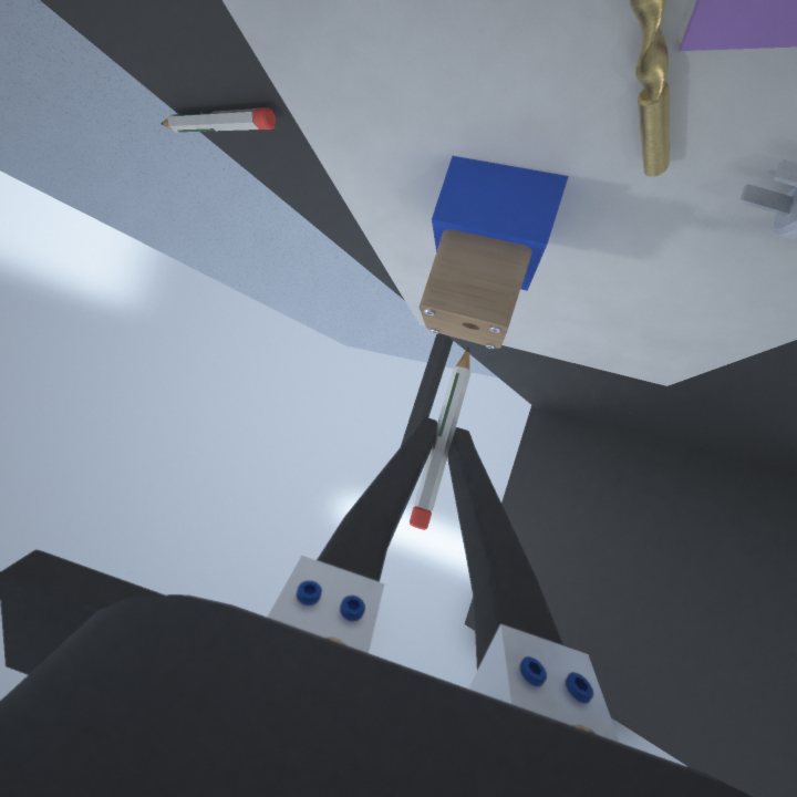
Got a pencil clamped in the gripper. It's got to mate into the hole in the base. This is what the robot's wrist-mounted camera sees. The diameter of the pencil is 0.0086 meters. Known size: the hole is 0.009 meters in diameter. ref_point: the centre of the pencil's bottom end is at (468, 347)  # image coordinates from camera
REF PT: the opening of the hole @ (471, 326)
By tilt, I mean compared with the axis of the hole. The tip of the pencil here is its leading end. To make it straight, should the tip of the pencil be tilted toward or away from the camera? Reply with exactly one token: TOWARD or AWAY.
TOWARD
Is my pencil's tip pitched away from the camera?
Yes.
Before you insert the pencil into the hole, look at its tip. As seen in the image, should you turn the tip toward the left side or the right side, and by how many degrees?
The right side, 2 degrees
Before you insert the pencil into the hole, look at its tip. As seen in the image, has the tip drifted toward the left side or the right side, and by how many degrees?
The left side, 2 degrees
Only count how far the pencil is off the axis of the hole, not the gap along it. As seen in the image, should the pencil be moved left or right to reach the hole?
Left
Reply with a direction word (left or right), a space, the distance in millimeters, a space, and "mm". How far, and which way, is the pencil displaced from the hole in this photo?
right 2.0 mm
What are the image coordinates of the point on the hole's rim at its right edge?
(479, 328)
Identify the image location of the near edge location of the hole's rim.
(471, 323)
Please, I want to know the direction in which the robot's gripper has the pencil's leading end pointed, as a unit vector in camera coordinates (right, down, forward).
[0.29, -0.93, 0.21]
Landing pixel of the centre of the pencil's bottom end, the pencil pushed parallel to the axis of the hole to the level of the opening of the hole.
(475, 325)
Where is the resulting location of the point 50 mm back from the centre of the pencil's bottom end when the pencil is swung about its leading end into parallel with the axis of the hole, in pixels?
(436, 447)
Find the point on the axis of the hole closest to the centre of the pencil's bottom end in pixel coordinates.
(464, 347)
